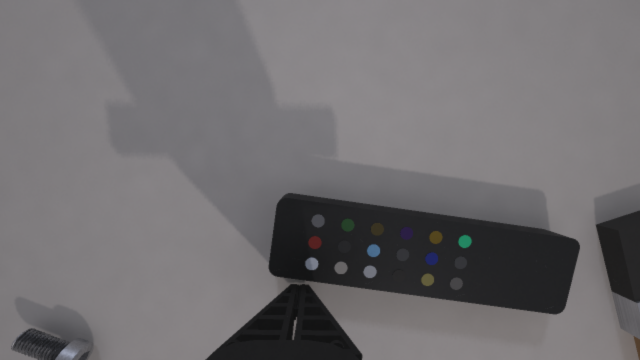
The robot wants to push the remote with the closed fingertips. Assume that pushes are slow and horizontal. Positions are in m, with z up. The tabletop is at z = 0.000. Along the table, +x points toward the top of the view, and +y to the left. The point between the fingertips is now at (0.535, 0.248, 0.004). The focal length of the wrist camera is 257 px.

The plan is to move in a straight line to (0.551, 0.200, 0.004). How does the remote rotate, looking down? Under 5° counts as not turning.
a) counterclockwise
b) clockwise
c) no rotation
b

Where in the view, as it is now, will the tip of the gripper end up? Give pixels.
(380, 262)
